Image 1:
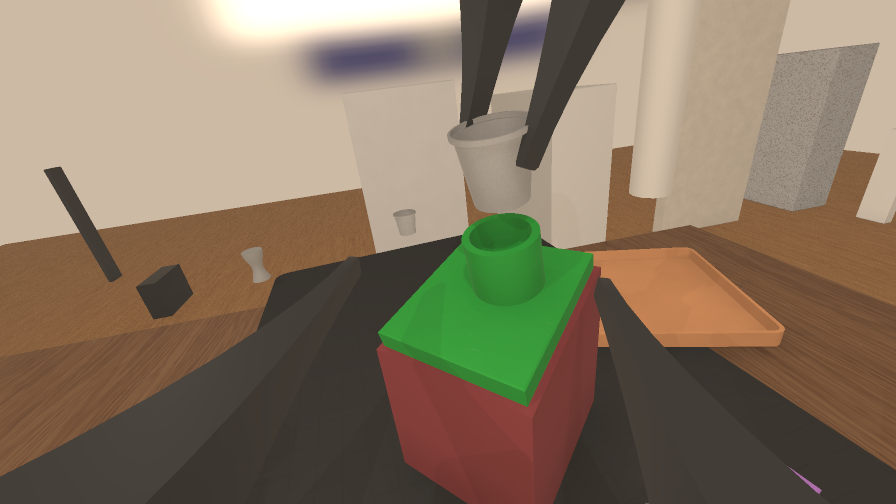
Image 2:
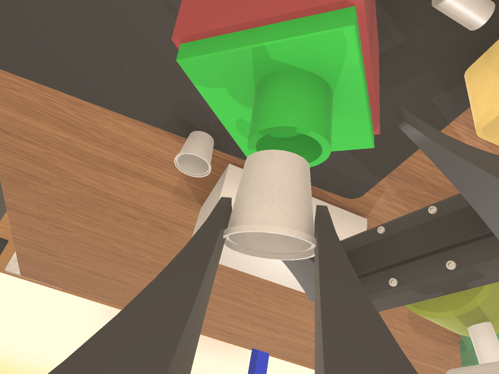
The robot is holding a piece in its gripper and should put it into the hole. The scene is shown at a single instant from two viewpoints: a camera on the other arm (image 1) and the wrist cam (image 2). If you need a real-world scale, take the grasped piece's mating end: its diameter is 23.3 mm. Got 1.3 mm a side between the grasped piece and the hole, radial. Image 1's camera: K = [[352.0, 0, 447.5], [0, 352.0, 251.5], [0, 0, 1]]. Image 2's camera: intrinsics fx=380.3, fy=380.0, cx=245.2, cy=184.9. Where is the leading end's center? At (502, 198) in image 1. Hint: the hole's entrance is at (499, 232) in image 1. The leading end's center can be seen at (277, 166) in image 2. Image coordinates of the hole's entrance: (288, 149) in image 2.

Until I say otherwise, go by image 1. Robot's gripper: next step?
Move the piece 3.1 mm left and 7.5 mm towards the camera. Then push it straight in.
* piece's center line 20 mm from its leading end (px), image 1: (494, 152)
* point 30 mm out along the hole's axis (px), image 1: (488, 164)
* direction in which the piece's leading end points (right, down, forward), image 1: [0.22, 0.81, 0.54]
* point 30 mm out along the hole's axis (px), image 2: (282, 222)
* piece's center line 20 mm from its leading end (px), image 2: (272, 217)
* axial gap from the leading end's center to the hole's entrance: 11.5 mm
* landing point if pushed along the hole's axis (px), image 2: (279, 139)
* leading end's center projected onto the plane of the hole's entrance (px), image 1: (505, 222)
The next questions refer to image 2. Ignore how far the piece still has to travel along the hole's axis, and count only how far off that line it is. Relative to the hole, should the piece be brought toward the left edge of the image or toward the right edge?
It should be brought toward the right edge.
